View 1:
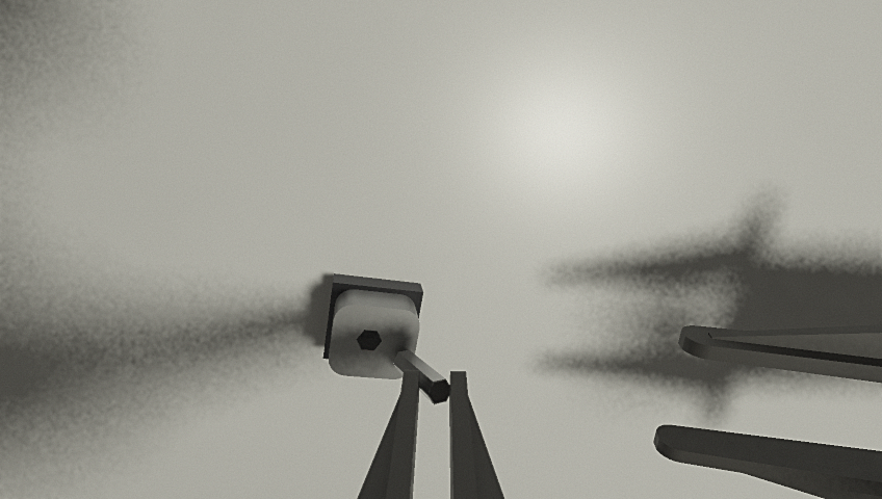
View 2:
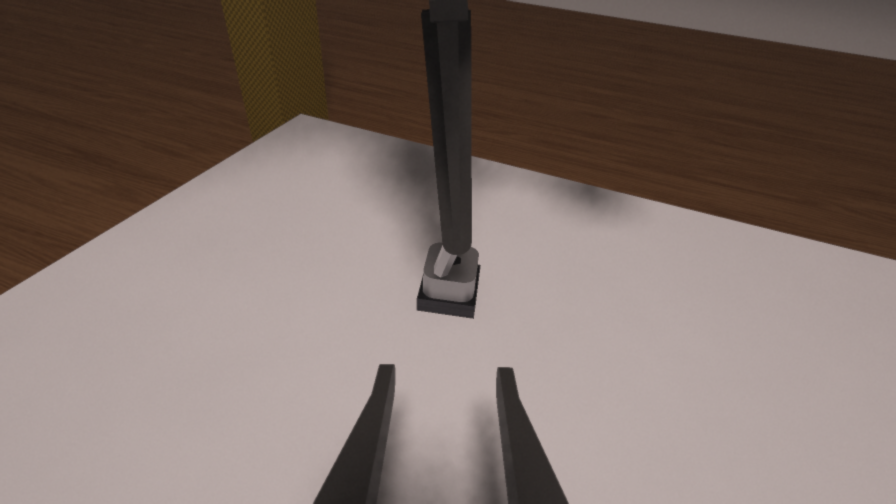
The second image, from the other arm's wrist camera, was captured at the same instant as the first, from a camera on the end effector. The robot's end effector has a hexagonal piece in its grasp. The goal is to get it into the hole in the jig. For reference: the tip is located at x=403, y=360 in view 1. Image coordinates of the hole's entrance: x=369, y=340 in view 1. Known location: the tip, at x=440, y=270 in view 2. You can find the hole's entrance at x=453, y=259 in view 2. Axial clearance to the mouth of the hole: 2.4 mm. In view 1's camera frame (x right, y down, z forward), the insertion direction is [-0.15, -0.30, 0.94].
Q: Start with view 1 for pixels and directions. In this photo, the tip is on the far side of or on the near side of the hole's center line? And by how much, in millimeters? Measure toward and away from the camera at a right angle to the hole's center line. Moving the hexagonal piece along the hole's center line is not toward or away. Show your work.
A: View 1: tip at x=403, y=360, hole at x=369, y=340
View 2: tip at x=440, y=270, hole at x=453, y=259
Let g be the gap along the axis, d the offset away from view 1's camera, and s the offset to the right in view 1
s ≈ 11.4 mm
In view 1 it looks 8.0 mm out along the axis: 0.46 g + 0.88 d - 0.06 s = 8.0
In view 2 it looks -6.5 mm out along the axis: 0.76 g - 0.12 d - 0.64 s = -6.5
Solving: g = 2.4 mm, d = 8.6 mm
So: 8.6 mm to the far side

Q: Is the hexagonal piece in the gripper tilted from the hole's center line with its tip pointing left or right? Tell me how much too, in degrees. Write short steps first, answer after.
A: Tip at x=403, y=360
30 mm back along its center line: x=438, y=390
If it were straight, that would be at x=412, y=410
The difference has a component of 27.7 px right
At about 3.28 px/mm, that's 27.7 / 3.28 = 8.4 mm
Its rear end leans asin(8.4 / 30) = 16° that way, so its tip points left
So: 16° left

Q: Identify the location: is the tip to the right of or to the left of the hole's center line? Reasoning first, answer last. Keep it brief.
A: Tip at x=403, y=360, hole at x=369, y=340
Gap along the axis ≈ 2.4 mm
Pushed straight in, it lands at x=403, y=357
Its miss has a component of 31.8 px right
Scale that way ≈ 2.8 px/mm
Offset = 31.8 / 2.8 = 11.4 mm
So: right

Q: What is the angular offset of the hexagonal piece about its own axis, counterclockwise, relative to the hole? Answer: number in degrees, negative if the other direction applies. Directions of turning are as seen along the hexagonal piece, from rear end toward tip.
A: 9

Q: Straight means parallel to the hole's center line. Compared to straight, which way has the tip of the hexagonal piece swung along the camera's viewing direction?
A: Away from the camera
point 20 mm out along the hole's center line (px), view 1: x=370, y=370
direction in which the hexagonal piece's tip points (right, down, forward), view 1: [-0.41, -0.10, 0.91]
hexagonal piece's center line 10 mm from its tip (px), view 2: x=445, y=260
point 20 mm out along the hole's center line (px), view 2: x=456, y=230
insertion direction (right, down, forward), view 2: [-0.06, 0.77, 0.64]
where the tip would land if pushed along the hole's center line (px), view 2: x=440, y=274

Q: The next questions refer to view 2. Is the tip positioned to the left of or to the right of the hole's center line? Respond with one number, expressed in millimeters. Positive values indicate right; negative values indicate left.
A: -6.5

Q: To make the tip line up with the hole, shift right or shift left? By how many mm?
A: 6.5 mm right

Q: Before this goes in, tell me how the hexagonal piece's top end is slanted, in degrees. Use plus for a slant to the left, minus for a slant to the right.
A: -11°

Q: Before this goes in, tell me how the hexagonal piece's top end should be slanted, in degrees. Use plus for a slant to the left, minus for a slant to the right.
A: +11°
